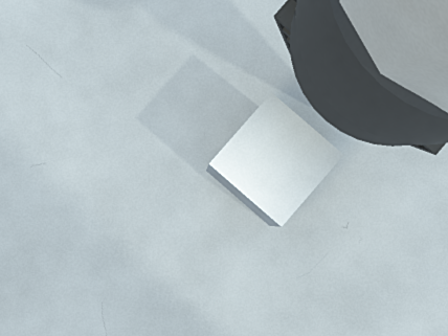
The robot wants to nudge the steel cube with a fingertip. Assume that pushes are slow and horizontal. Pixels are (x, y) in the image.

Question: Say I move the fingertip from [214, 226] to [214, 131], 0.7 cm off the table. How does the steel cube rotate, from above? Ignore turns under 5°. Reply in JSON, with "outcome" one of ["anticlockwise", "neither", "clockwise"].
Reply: {"outcome": "clockwise"}
